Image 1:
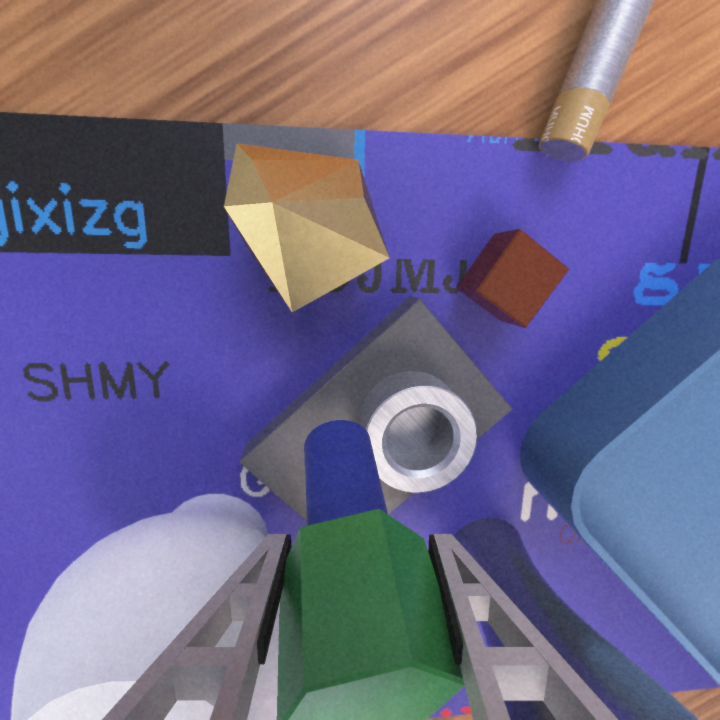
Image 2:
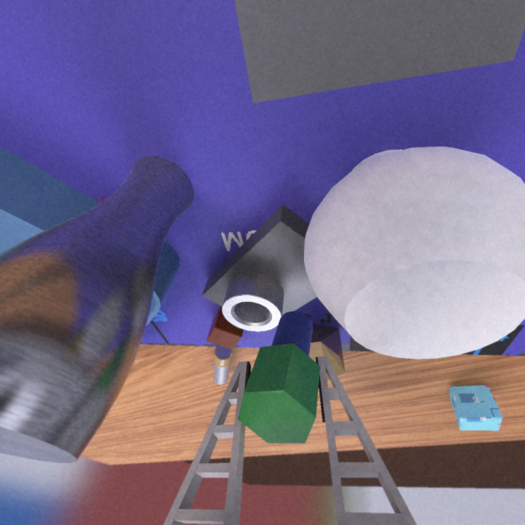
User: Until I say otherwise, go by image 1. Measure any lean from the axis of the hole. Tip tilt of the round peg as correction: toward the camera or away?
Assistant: As correction, the tip should be tilted 20° away from the camera.

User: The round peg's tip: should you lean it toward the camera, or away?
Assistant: away

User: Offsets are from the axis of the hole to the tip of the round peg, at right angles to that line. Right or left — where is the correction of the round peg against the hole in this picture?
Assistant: Right

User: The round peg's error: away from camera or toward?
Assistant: Toward the camera.

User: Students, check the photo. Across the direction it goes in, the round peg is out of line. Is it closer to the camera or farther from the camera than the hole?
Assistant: Closer
